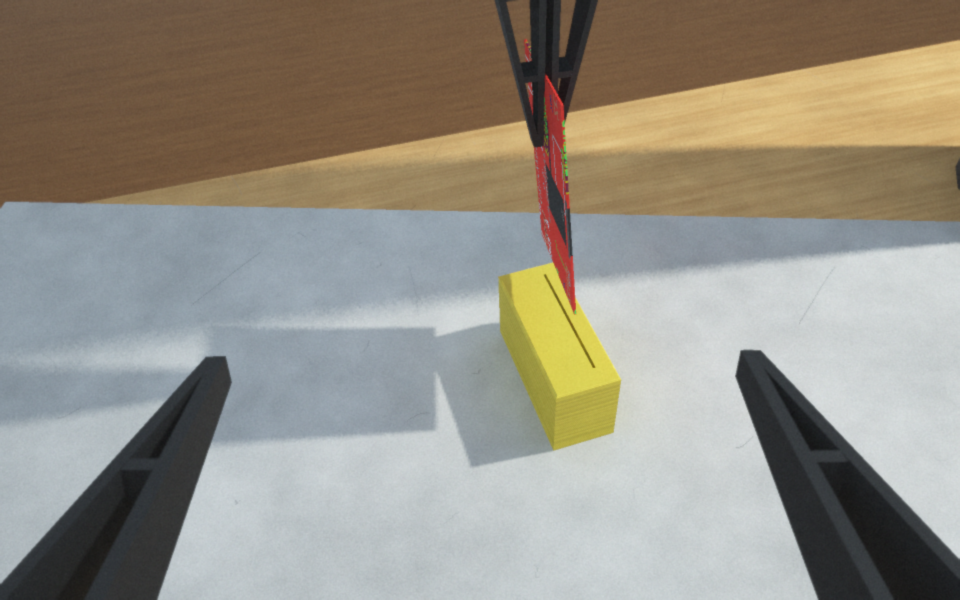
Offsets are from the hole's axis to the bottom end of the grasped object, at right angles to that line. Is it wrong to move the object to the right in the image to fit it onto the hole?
No
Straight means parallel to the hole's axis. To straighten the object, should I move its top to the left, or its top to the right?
Top to the right
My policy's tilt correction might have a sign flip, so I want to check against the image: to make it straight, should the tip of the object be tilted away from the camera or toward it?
The tip should be tilted away from the camera.
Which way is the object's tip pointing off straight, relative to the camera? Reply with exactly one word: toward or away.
toward
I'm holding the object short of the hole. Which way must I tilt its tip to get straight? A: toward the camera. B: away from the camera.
B
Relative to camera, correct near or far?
Near
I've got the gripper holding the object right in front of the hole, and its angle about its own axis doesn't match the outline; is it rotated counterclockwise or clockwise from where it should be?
It's rotated 7° clockwise from where it should be.
